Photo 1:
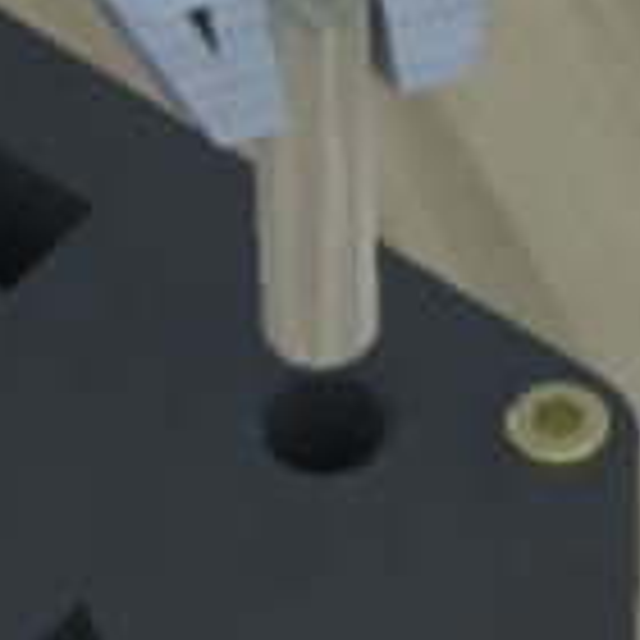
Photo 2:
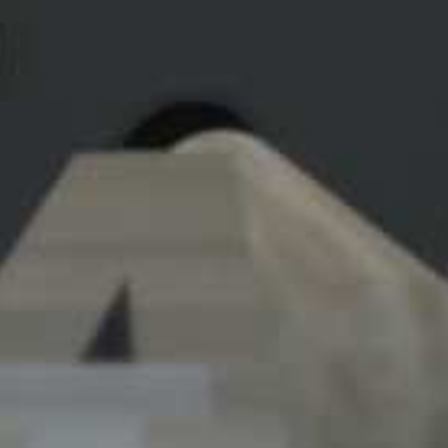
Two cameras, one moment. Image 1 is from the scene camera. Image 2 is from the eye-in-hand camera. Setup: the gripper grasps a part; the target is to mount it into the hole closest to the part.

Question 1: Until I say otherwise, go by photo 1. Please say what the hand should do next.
It's lined up and straight, so slide it straight in.
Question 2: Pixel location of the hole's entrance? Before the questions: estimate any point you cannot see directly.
(323, 417)
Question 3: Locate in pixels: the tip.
(320, 323)
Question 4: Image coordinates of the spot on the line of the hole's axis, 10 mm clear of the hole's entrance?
(320, 321)
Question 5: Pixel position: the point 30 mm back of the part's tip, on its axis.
(309, 16)
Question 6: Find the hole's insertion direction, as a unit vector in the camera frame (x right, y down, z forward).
[-0.13, 0.62, 0.77]
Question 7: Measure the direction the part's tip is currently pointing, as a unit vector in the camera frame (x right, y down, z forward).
[-0.13, 0.62, 0.77]
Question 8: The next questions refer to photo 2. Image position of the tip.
(220, 210)
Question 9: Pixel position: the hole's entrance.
(194, 181)
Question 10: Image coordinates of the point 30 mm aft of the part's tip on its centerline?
(362, 383)
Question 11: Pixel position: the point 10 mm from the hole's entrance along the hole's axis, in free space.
(219, 213)
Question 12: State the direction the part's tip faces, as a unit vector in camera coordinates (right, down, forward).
[0.00, -0.24, 0.97]
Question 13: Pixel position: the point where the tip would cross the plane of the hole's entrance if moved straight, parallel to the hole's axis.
(194, 178)
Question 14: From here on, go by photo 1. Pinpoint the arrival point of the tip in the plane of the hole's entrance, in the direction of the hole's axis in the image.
(323, 419)
